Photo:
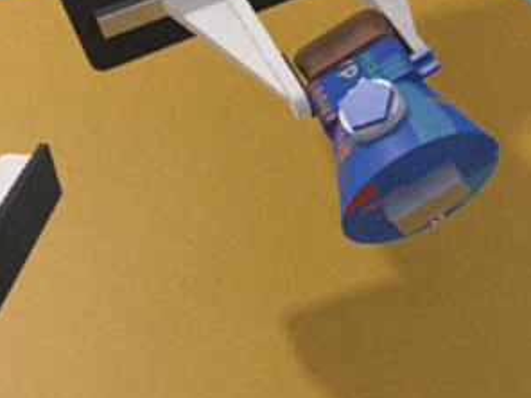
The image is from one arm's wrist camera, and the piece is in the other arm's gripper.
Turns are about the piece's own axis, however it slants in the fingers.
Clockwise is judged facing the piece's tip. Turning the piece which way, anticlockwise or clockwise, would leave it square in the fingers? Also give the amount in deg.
Clockwise, 19 degrees
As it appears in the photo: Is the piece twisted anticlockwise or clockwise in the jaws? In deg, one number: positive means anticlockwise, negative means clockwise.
+19
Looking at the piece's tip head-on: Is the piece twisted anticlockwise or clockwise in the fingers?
Anticlockwise
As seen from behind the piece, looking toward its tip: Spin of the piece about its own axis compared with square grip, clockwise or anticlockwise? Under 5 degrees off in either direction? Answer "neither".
Clockwise
